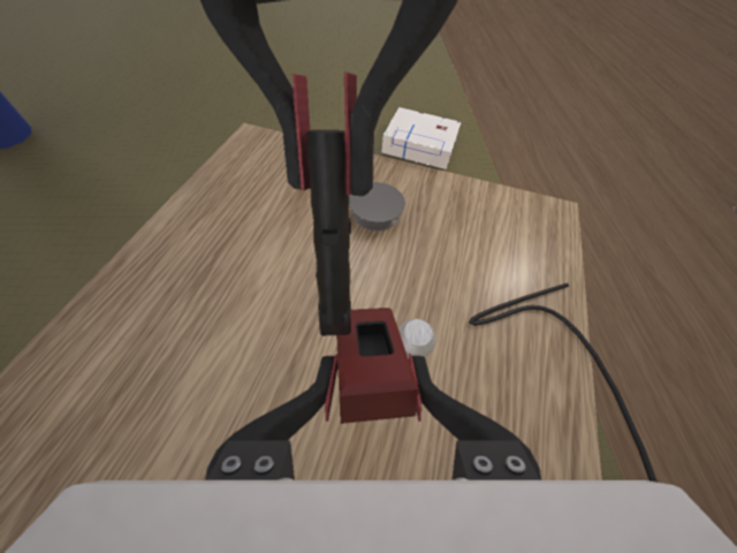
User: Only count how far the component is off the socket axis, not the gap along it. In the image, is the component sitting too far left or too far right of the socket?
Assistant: Left
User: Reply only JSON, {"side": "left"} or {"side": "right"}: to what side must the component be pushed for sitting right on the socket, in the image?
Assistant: {"side": "right"}
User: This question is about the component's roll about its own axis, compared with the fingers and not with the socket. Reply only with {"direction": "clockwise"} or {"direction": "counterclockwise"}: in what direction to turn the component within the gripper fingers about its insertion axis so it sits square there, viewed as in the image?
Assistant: {"direction": "clockwise"}
